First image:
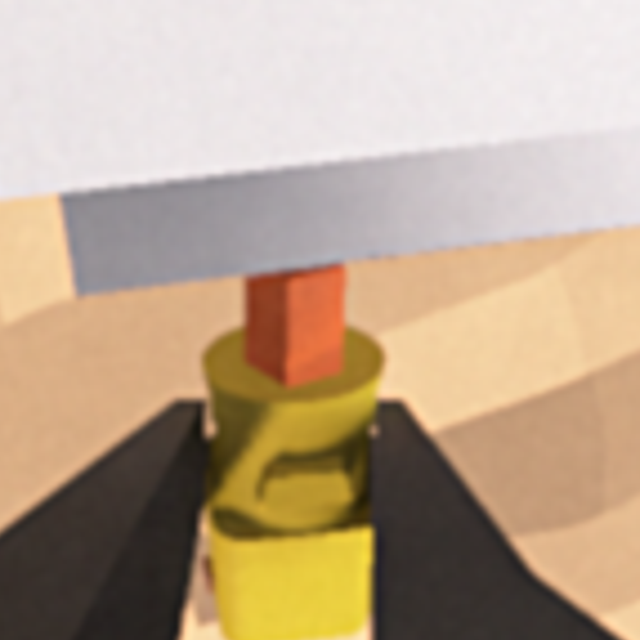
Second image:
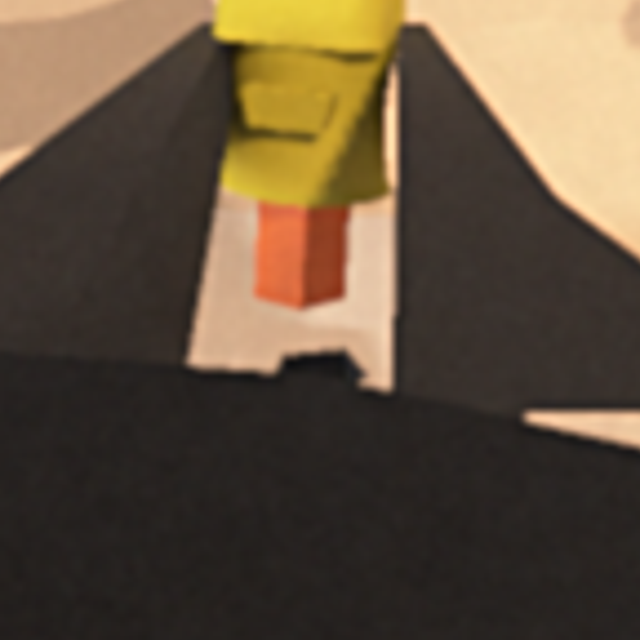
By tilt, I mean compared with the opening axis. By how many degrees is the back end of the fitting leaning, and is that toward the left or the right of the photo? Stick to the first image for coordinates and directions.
6°, toward the left.
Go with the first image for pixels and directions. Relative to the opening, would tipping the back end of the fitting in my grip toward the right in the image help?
Yes
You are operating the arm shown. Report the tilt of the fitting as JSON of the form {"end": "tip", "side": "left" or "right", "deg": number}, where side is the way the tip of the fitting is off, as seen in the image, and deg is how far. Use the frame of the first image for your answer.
{"end": "tip", "side": "right", "deg": 6}
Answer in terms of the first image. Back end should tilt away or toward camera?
toward
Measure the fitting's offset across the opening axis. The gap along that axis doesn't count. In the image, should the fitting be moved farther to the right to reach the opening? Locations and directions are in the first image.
No
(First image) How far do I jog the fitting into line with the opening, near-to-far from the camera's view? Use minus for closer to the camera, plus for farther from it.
-1.3 mm
